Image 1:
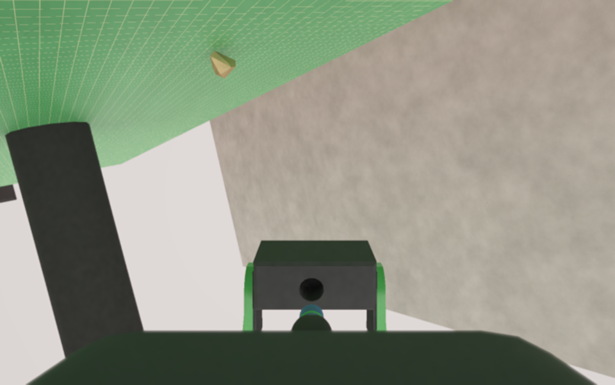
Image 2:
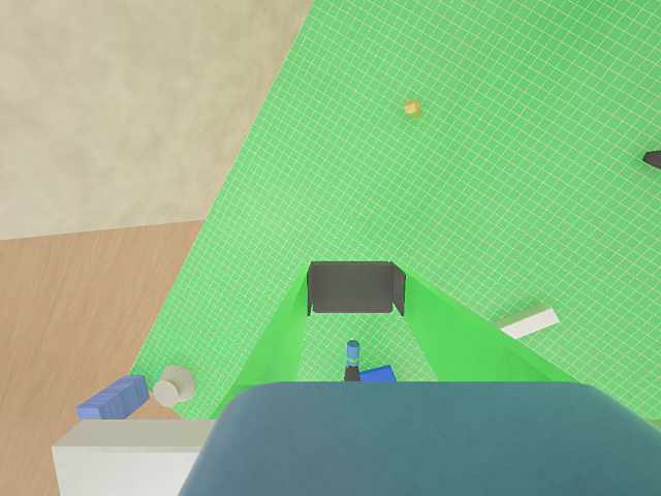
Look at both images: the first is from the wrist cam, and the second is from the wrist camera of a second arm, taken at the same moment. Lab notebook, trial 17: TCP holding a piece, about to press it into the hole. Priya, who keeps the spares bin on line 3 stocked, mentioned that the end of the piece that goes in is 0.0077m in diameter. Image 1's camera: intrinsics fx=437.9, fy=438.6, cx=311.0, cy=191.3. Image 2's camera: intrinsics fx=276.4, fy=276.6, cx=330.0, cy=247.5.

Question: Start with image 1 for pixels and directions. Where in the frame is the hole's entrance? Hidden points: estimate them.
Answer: (311, 289)
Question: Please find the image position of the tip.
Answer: (311, 316)
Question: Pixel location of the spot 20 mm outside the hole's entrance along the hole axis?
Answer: (311, 315)
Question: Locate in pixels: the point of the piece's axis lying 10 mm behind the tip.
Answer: (311, 325)
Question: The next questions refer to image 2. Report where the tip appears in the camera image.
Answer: (353, 343)
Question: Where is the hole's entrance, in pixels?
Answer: (353, 309)
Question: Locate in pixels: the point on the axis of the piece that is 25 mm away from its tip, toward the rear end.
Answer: (352, 378)
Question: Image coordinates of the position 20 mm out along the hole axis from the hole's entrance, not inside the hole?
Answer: (353, 341)
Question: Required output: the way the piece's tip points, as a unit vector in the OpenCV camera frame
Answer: [0.00, -0.96, -0.27]
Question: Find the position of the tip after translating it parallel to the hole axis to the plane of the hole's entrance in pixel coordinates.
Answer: (353, 308)
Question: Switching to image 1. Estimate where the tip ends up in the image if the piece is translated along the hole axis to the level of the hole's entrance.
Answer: (311, 289)
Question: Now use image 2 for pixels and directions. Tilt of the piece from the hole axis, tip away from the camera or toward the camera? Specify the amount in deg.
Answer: toward, 11°
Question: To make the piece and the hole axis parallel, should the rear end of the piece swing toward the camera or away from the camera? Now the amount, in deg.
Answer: toward, 11°
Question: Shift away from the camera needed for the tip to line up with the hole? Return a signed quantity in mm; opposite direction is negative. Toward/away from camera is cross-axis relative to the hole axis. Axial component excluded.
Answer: -0.1
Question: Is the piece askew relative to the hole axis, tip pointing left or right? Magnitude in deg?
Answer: right, 1°
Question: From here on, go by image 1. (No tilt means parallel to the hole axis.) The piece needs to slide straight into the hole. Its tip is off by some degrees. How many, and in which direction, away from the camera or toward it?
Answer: 11 degrees, away from the camera.
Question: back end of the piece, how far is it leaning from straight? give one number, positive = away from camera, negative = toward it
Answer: -11°
